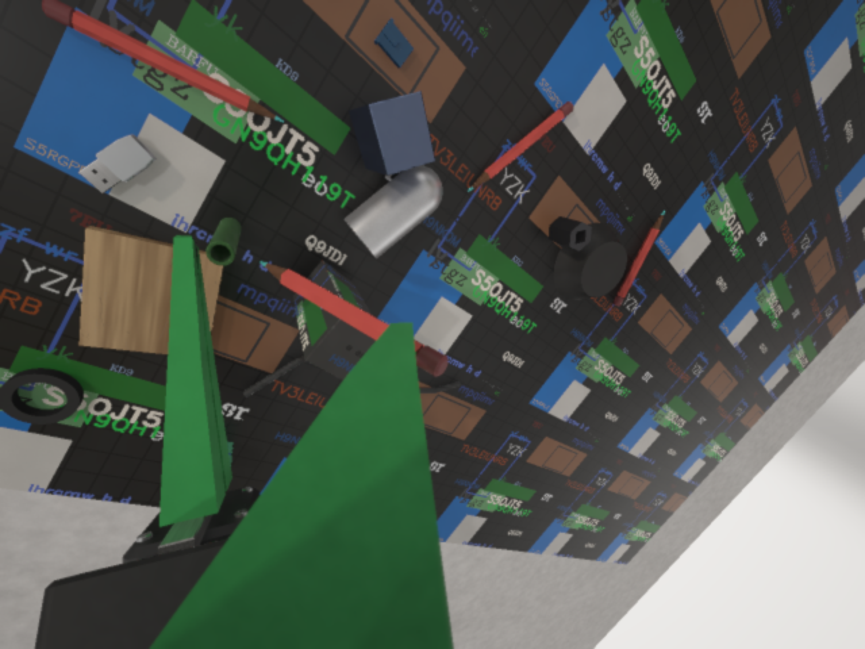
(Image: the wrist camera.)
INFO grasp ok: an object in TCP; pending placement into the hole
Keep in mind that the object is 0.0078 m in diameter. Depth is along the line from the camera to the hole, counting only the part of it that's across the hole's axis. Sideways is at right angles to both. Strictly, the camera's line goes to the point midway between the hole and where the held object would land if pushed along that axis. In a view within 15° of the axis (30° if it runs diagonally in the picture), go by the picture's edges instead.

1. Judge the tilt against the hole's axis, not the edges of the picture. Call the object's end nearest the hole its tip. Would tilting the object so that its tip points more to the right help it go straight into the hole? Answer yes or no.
yes

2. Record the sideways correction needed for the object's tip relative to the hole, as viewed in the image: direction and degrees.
Right, 35°

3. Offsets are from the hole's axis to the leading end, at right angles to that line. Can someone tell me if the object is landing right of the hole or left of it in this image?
It's landing right of it.

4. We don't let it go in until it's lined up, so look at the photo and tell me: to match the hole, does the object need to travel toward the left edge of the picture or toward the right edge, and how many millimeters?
Toward the left edge, 16 mm

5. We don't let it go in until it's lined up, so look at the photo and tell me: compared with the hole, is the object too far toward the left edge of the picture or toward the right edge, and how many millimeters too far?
Toward the right edge, 16 mm
